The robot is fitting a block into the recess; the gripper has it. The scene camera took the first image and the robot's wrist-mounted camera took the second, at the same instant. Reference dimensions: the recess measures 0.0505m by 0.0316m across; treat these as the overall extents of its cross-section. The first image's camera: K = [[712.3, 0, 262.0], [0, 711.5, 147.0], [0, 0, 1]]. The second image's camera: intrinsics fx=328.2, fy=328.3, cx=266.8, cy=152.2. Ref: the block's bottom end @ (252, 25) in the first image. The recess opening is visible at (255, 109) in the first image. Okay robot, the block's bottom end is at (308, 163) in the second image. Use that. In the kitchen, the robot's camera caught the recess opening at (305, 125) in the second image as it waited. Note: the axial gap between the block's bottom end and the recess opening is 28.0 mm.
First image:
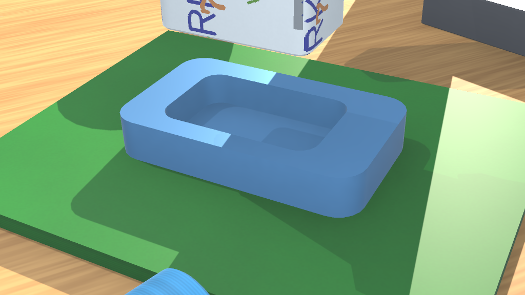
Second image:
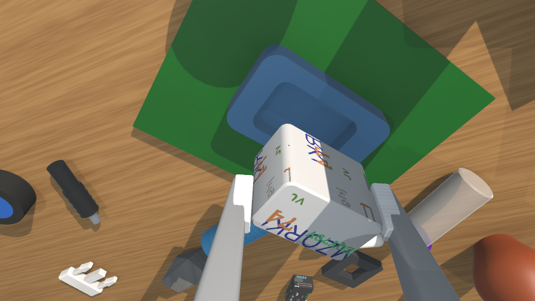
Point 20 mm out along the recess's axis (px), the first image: (254, 48)
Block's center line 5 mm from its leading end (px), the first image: (252, 8)
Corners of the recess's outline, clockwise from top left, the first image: (156, 114), (211, 71), (353, 103), (310, 154)
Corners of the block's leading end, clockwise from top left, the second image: (285, 122), (362, 166), (328, 197), (254, 160)
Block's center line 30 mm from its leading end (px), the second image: (315, 212)
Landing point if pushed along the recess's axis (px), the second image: (304, 129)
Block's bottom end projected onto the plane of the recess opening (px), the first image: (255, 112)
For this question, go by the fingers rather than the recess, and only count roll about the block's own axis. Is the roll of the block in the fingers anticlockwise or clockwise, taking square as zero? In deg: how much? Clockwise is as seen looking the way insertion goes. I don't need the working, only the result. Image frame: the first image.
Clockwise, 29 degrees
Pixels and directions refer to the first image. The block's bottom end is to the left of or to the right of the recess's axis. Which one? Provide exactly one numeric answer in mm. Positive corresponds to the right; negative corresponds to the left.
-0.3
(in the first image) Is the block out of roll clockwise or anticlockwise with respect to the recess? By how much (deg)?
0 degrees
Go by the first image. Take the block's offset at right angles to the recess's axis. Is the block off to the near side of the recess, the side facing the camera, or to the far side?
near
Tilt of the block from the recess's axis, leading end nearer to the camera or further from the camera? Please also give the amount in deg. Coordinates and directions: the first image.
0 degrees
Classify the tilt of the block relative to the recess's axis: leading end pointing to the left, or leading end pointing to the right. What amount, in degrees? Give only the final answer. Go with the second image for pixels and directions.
0 degrees
